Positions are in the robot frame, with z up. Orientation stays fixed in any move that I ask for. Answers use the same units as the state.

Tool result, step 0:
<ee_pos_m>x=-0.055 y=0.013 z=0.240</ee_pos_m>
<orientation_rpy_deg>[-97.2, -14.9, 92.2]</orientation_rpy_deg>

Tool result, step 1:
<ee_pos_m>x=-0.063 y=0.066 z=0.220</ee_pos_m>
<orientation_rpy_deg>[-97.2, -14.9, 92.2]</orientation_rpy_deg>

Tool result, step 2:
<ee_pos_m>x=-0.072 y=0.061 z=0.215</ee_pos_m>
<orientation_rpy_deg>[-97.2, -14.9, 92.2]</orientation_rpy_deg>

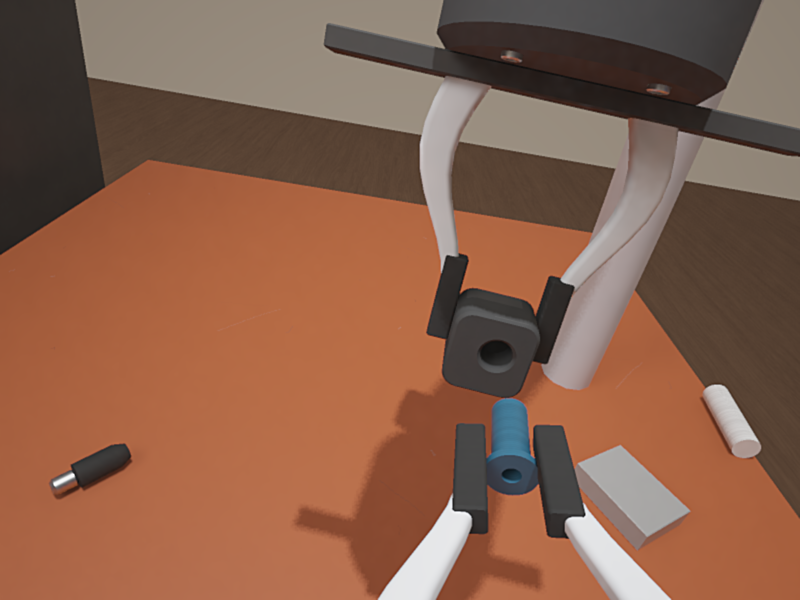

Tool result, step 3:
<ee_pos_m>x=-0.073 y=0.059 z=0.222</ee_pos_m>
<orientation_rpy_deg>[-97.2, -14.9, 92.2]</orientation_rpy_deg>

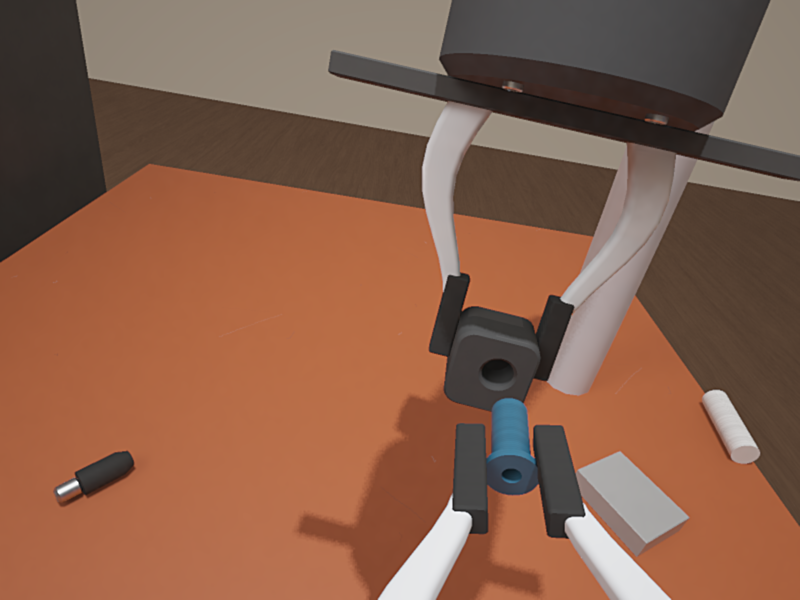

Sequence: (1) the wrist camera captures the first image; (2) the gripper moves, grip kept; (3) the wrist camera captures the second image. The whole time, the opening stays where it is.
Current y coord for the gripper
0.059 m

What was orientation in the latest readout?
[-97.2, -14.9, 92.2]

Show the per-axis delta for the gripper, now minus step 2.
x=-0.001 y=-0.002 z=0.007
